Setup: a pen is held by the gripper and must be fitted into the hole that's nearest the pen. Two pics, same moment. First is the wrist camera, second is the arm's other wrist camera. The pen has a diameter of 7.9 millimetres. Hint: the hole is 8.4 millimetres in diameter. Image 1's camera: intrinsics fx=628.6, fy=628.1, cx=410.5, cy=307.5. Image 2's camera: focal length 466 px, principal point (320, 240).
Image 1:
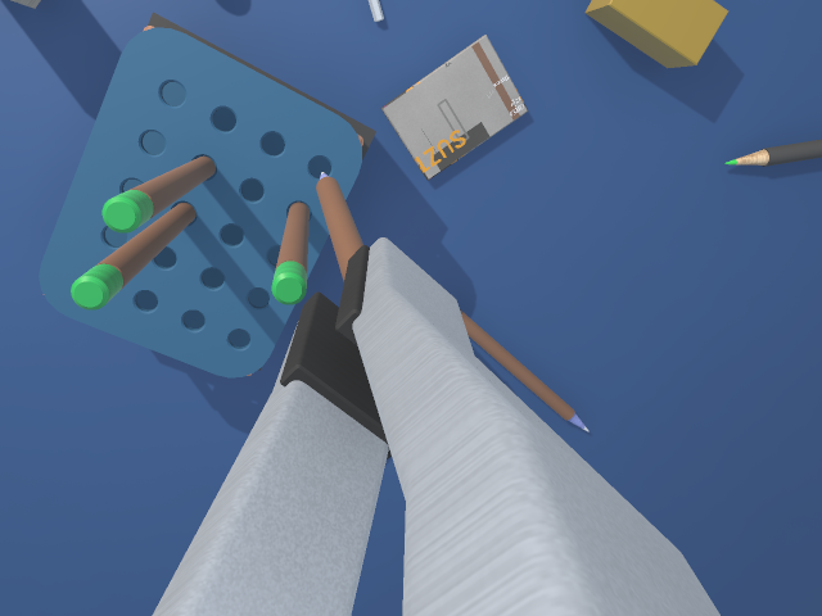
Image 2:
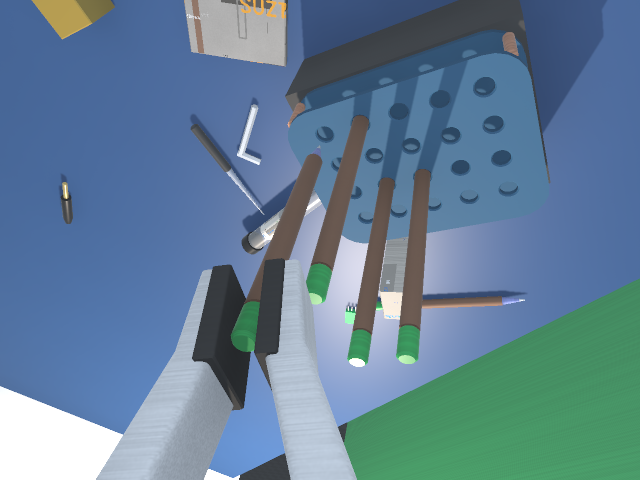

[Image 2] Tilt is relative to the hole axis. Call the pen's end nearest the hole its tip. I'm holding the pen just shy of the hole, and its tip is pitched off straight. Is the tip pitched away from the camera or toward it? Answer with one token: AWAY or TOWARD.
AWAY

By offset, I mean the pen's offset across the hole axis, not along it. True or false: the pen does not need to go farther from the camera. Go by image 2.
False
